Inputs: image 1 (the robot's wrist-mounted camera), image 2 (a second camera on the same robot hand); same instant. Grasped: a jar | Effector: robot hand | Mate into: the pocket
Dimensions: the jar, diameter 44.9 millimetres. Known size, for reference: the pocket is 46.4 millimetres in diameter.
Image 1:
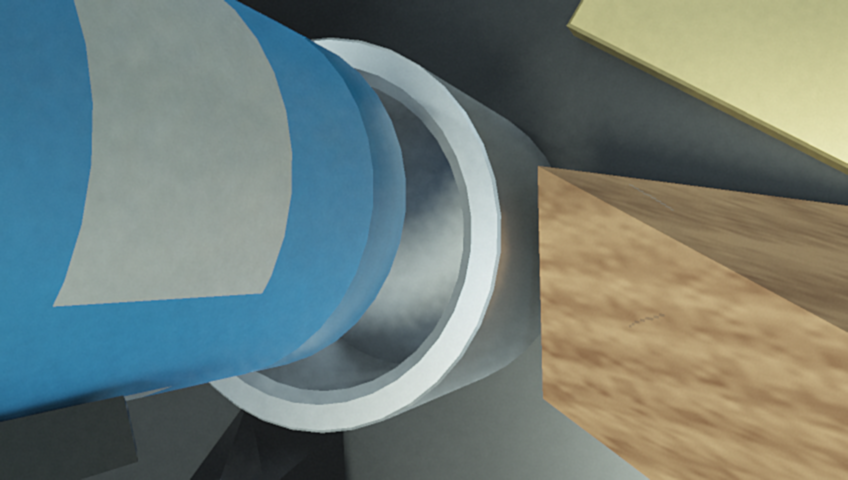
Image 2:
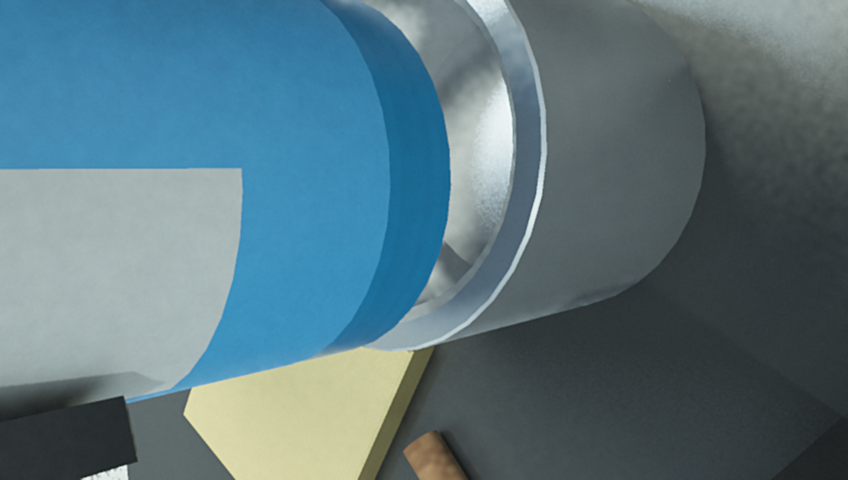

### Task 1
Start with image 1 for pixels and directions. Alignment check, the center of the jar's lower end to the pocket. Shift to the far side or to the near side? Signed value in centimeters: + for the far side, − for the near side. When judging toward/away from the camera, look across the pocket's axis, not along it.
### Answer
-0.26
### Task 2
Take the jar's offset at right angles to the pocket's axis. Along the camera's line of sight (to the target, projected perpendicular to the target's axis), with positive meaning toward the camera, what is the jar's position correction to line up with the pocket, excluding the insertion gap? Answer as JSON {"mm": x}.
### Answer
{"mm": 2.6}
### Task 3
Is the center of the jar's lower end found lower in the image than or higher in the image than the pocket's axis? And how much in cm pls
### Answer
higher, 0.39 cm
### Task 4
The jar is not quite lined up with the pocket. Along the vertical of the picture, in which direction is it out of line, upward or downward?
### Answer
Upward
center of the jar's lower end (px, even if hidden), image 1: x=259, y=200
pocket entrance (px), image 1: x=310, y=233
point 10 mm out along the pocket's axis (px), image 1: x=273, y=230
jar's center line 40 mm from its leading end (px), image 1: x=18, y=169
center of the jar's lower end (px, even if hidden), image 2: x=326, y=176
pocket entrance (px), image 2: x=367, y=146
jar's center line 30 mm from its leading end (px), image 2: x=105, y=179
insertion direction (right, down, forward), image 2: [0.66, -0.07, 0.75]
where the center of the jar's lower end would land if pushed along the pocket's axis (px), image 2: x=380, y=175
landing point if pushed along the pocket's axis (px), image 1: x=297, y=205
